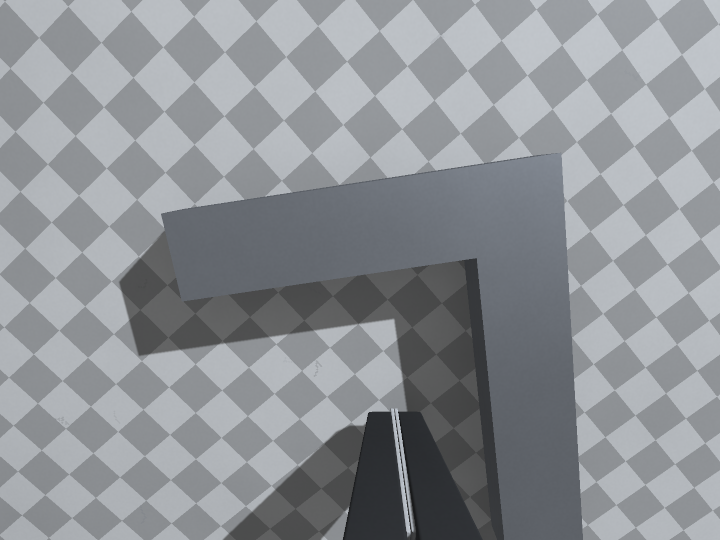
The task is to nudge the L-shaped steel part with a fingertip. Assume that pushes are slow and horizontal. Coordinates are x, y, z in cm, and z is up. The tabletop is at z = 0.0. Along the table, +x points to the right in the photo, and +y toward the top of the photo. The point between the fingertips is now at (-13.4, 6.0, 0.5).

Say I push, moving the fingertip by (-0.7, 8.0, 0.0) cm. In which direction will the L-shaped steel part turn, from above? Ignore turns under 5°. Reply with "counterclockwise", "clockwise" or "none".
clockwise

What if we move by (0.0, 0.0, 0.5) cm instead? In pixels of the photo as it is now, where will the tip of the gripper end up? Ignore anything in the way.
(395, 436)

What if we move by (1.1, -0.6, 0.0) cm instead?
(435, 445)
